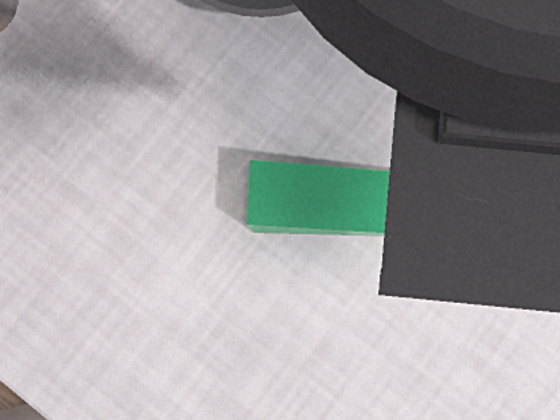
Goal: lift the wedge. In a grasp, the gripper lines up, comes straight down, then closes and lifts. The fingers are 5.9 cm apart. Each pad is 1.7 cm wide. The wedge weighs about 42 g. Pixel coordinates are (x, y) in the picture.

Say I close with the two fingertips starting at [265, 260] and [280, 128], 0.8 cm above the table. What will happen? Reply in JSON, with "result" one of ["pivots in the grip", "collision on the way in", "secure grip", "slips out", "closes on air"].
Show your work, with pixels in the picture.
Way in: clear.
The fingers overlap it by 2.6 cm from their tips.
Width at the pads: 2.7 cm
Once gripped, the pads press on it head-on.
Weight: about 42 g
Center of mass: [329, 201], 2.7 cm horizontally from the middle of where it's gripped
The pads can hold that.
Answer: {"result": "secure grip"}
